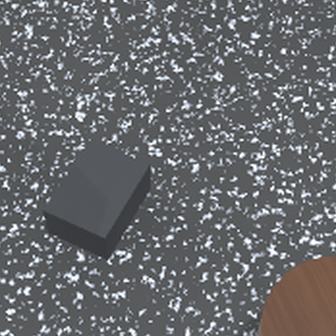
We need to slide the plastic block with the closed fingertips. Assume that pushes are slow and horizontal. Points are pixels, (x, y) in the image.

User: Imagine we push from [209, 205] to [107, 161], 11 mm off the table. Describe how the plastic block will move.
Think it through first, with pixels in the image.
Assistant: In the image, it goes mostly left.
The center of mass is at [99, 198].
The push's line passes above the center of mass.
Pushing left, above the center of mass, turns it counterclockwise.
Answer: It slides, and turns counterclockwise by about 55° (seen from above).
